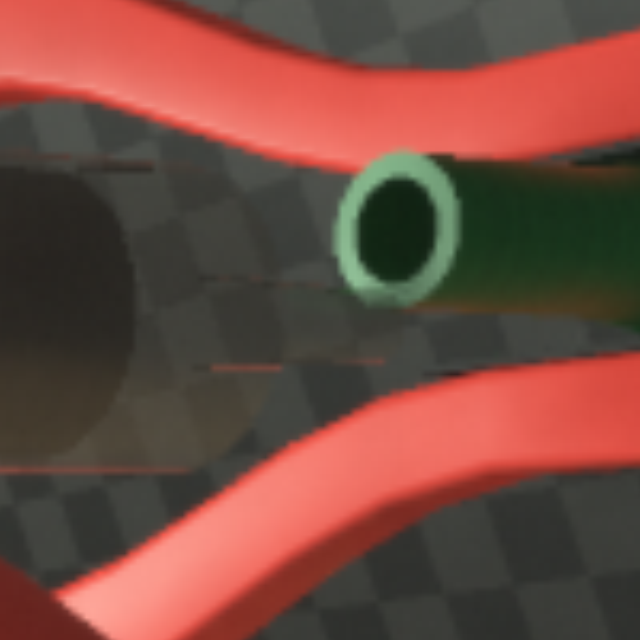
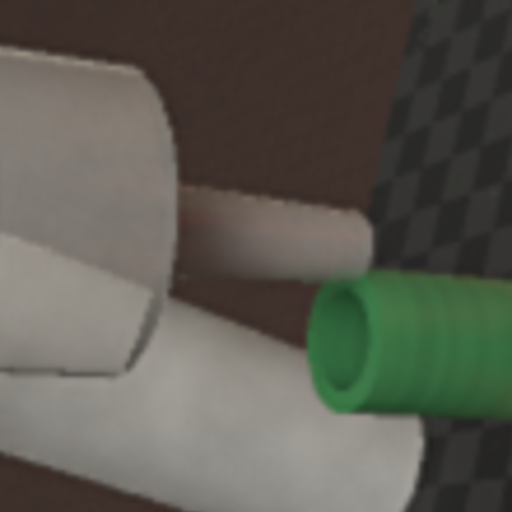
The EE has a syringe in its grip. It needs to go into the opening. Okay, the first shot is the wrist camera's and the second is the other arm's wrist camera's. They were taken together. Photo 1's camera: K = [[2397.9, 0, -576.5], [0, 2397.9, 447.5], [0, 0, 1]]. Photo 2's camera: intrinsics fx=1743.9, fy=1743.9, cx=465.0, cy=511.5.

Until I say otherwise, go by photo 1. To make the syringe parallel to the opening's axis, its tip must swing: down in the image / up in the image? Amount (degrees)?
0°
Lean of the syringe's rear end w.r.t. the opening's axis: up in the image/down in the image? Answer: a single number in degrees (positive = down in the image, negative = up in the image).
0
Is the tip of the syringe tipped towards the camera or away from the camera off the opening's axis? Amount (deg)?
0°
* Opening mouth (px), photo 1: (395, 230)
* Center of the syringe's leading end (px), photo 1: (378, 328)
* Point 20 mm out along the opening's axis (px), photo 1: (156, 215)
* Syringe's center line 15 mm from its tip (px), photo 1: (203, 321)
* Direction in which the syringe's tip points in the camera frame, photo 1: [0.91, 0.01, 0.42]
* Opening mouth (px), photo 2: (343, 340)
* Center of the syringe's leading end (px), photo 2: (354, 247)
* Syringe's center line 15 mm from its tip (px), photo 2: (153, 228)
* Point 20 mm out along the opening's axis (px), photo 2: (71, 323)
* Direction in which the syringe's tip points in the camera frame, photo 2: [0.83, 0.00, 0.56]
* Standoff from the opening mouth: 0 mm
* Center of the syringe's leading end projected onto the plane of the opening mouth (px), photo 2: (356, 247)
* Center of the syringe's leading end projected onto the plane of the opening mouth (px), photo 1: (380, 328)
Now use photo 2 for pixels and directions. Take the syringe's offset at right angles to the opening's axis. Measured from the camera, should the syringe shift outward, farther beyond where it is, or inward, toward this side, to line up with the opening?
Outward
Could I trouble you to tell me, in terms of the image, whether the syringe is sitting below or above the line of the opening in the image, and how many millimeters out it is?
Above, 6 mm
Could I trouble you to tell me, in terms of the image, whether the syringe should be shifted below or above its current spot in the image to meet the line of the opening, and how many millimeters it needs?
Below, 6 mm
